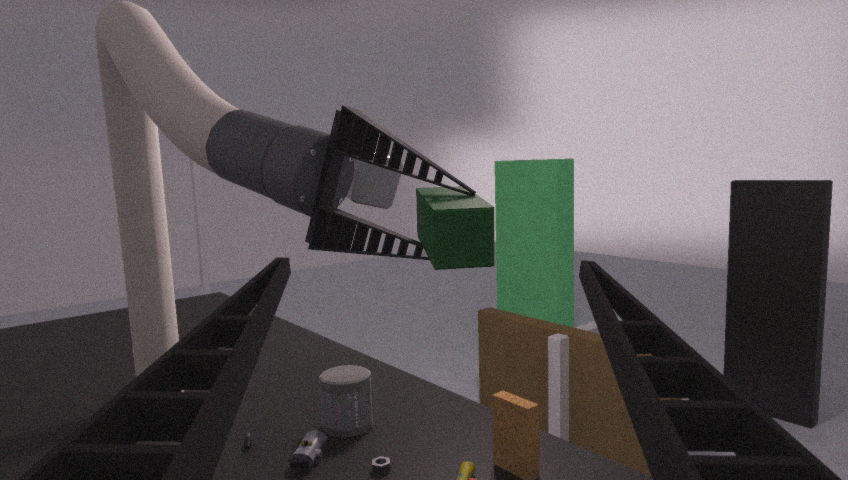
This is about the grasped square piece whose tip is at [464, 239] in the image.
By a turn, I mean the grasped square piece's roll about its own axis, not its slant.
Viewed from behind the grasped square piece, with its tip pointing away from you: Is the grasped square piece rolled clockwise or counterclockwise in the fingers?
clockwise
